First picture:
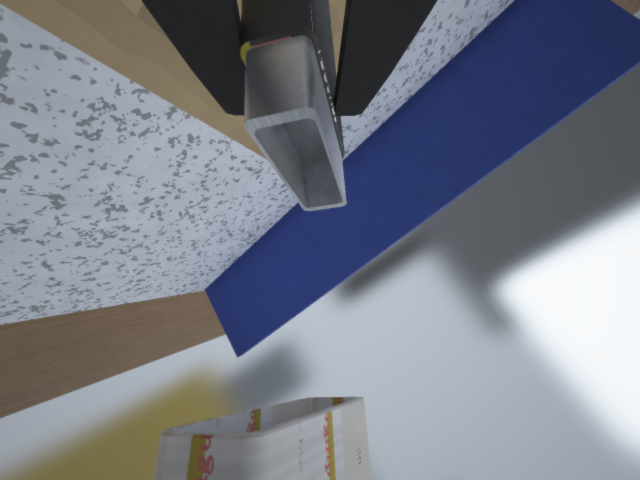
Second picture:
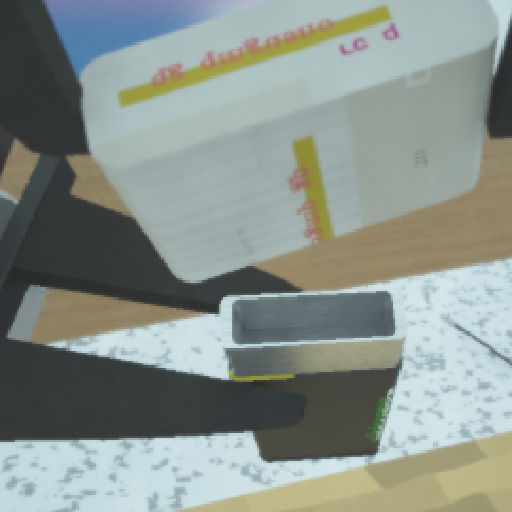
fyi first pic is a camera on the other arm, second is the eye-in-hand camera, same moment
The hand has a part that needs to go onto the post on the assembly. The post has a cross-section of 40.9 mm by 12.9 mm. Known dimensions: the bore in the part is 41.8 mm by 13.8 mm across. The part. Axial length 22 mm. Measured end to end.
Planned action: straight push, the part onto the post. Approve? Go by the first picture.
No. Tilt the part's back end 8° away from the camera, pivoting on its leading end. Twist it 13° clockwise, as seen from its back end. Shift the part 6 mm right and 3 mm towards the camera. Then slide it straight on.

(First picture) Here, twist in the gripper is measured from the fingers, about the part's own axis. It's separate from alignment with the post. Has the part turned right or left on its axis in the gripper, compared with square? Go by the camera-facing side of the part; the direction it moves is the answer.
Left

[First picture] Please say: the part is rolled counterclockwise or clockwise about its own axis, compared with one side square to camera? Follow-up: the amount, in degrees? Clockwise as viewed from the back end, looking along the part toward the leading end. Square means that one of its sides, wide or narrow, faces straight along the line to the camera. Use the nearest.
Counterclockwise, 31°
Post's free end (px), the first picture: (308, 175)
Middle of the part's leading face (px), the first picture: (290, 409)
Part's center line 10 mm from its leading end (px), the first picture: (290, 476)
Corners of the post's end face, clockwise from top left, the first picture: (239, 121), (315, 105), (347, 205), (305, 211)
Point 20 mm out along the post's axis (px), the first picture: (313, 259)
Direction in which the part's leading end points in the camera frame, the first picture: [-0.05, -0.91, 0.42]
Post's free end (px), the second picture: (313, 317)
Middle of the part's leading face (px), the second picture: (315, 192)
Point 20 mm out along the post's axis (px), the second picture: (311, 266)
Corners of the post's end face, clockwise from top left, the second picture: (220, 296), (401, 287), (408, 338), (220, 349)
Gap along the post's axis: 48 mm
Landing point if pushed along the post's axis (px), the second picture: (319, 343)
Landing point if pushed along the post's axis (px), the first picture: (283, 181)

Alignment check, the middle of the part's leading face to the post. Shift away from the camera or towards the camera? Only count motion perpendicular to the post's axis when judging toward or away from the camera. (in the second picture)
Away

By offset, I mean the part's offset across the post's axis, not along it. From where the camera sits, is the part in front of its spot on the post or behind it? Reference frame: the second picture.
in front
